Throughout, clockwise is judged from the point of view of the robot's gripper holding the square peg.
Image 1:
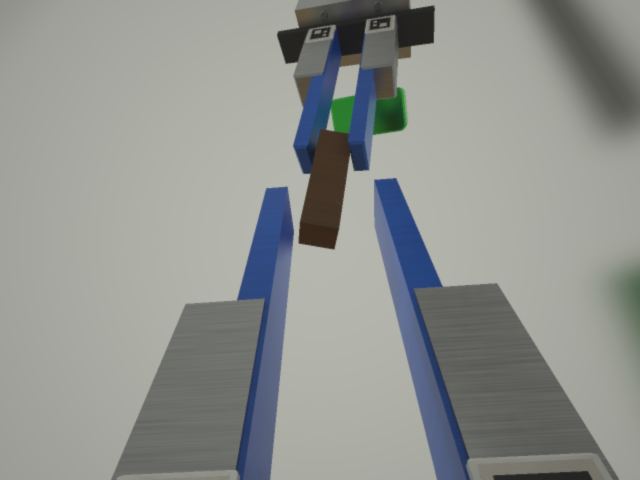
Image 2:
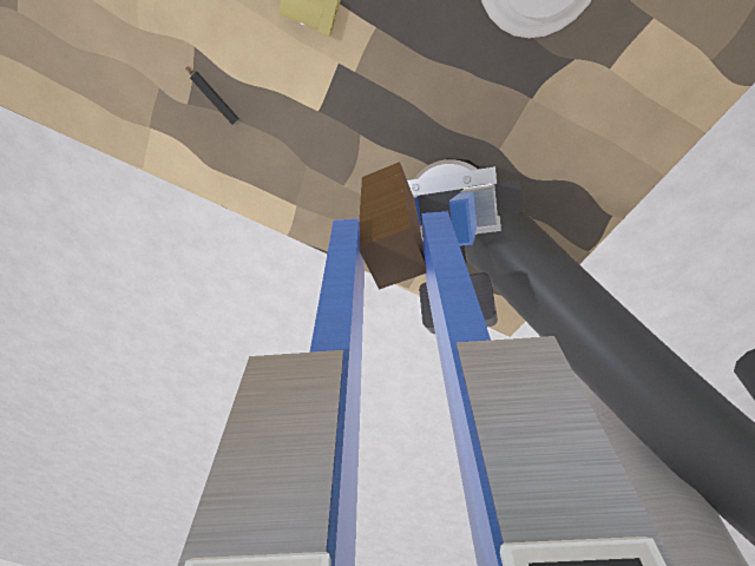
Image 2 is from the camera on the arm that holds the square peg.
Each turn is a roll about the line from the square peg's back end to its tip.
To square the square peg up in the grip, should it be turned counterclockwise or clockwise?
clockwise
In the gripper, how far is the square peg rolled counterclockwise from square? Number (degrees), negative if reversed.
18
